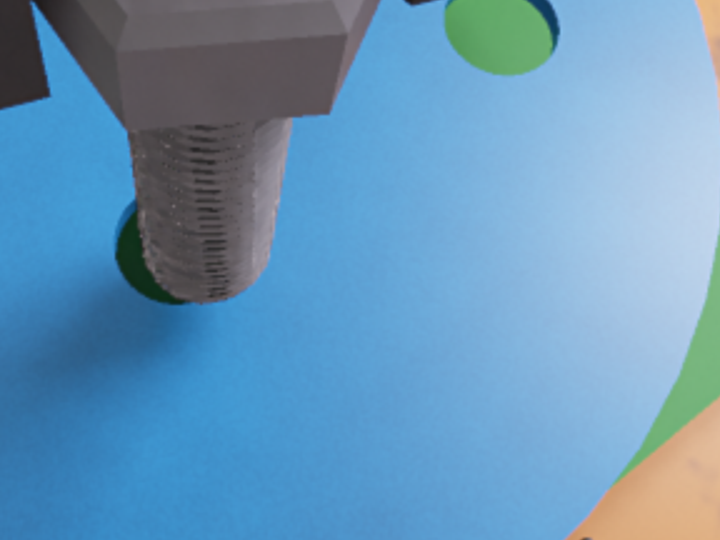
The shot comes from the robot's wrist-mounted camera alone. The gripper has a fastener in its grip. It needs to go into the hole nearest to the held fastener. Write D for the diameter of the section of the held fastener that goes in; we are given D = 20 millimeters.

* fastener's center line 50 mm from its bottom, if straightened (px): (208, 102)
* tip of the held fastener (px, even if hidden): (205, 240)
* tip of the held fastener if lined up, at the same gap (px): (175, 206)

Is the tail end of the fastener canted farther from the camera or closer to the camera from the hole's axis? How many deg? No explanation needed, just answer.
closer, 1 degree
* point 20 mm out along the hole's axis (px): (175, 199)
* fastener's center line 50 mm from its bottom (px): (208, 111)

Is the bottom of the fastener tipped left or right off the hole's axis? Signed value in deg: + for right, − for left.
0
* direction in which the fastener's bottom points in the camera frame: [0.00, 0.48, 0.88]
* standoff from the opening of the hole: 16.8 mm
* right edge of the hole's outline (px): (240, 241)
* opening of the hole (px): (176, 242)
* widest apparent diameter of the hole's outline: 126 px
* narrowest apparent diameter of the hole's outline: 121 px
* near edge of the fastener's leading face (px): (206, 300)
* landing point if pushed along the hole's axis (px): (205, 274)

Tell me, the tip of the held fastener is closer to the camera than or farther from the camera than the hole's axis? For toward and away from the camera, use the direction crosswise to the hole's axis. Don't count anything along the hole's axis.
closer

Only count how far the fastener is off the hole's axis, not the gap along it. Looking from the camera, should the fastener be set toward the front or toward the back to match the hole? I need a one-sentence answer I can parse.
It should be set toward the back.
